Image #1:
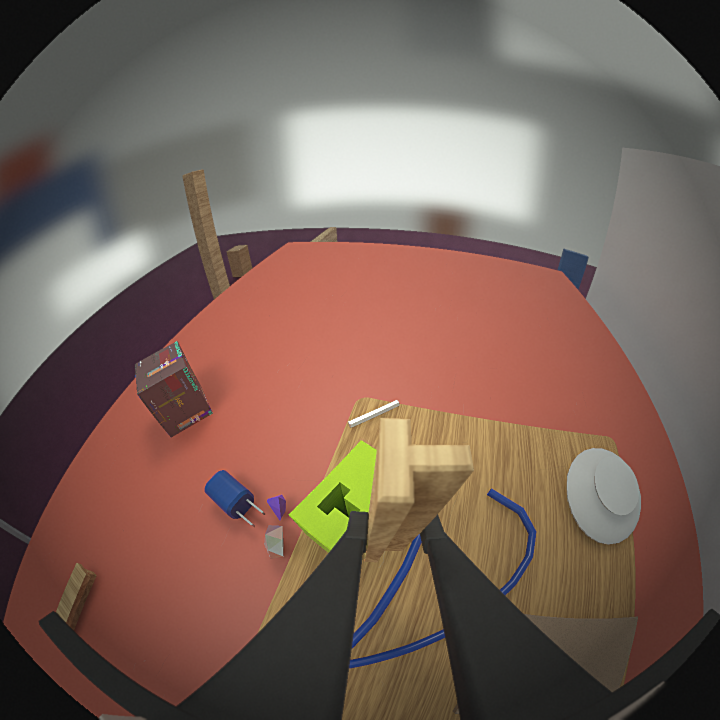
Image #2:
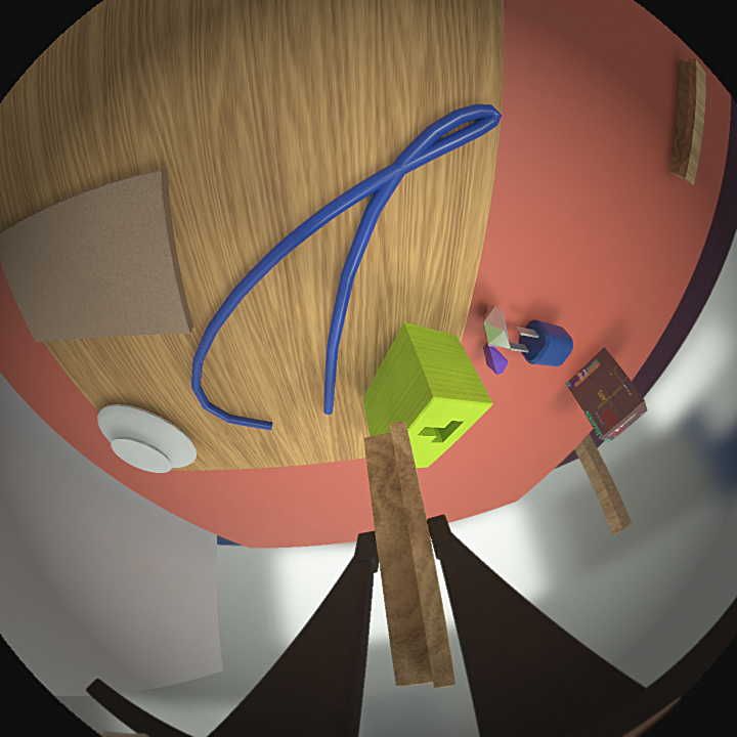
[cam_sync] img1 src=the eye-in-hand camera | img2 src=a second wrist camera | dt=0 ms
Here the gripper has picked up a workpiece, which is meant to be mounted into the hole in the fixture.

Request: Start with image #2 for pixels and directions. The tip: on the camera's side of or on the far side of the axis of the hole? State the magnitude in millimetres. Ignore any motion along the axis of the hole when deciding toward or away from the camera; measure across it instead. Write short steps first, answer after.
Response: Image #2: tip at (386, 435), hole at (437, 432)
Image #1: tip at (383, 545), hole at (342, 504)
Let g be the gap along the axis, d the offset away from image #2's camera, and s the offset to the right in image #2
s ≈ -23.4 mm
In image #2 it looks -5.6 mm out along the axis: 0.89 g + 0.46 d + 0.04 s = -5.6
In image #1 it looks -27.2 mm out along the axis: 0.33 g + 0.9 d + 0.29 s = -27.2
Solving: g = 8.0 mm, d = -25.6 mm
So: 25.6 mm to the camera's side
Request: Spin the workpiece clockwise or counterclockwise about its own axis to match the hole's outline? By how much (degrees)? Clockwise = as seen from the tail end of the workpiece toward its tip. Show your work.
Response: Across its tip, its midline runs from (367, 439) to (405, 431)
Matched to the hole, that would run from (367, 433) to (403, 437)
So it's rolled about 34° counterclockwise
So: 34 degrees clockwise
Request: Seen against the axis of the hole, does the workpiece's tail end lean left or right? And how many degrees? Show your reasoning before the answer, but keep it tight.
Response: Tip at (386, 435)
50 mm back along its center line: (405, 553)
If it were straight, that would be at (412, 552)
The difference has a component of 6.1 px left
At about 2.85 px/mm, that's 6.1 / 2.85 = 2.1 mm
Its tail end leans asin(2.1 / 50) = 2° that way, so its tip points right
So: 2 degrees left
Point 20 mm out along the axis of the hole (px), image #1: (338, 492)
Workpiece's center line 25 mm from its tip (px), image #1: (388, 536)
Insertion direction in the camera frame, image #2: [-0.15, -0.71, 0.69]
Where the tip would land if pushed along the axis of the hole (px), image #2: (383, 420)
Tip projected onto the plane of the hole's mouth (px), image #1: (383, 548)
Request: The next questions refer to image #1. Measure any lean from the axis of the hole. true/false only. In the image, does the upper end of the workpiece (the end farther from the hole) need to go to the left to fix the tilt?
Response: true
